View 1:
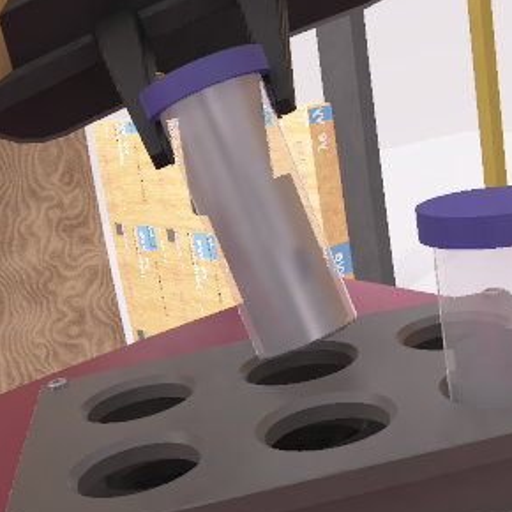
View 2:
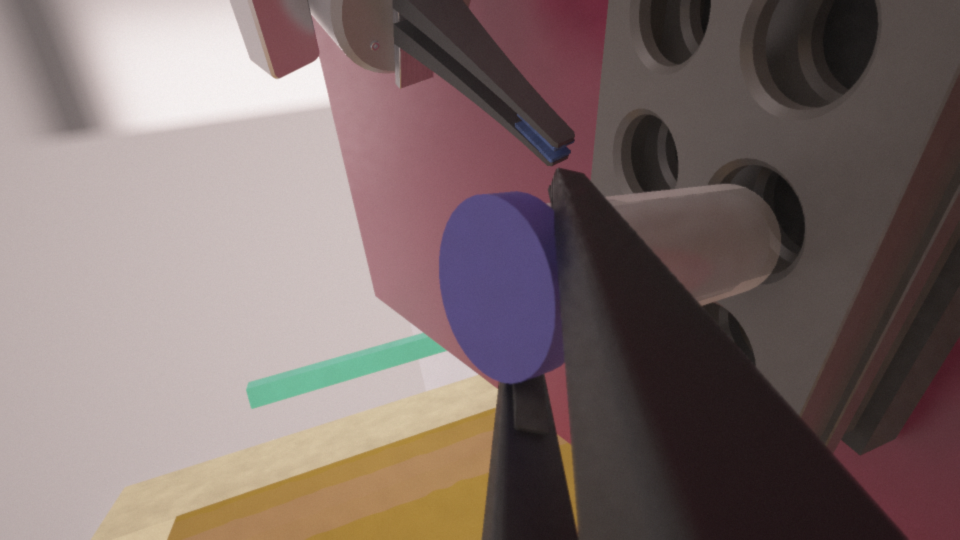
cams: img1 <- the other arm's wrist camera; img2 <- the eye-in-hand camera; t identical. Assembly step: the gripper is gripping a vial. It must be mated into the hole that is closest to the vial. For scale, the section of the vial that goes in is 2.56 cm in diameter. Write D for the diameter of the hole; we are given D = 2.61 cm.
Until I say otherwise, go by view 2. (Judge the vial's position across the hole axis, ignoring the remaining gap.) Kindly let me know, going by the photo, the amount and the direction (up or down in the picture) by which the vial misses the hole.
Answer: Down, 2.3 mm
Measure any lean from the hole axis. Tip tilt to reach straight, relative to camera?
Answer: 17° toward the camera.
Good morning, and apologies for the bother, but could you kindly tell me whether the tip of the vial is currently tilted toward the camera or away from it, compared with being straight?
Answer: Away
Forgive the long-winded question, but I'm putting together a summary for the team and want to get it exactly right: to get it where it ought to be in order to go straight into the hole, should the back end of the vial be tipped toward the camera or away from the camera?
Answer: Away
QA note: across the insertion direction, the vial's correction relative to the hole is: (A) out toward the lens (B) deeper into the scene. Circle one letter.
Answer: A
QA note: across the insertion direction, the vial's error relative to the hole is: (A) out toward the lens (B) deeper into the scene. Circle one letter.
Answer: B
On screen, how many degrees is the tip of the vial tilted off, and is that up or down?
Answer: 2°, down
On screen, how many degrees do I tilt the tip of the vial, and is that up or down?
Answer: 2°, up
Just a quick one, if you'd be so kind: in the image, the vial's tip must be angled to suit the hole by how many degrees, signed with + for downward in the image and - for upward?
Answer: -2°
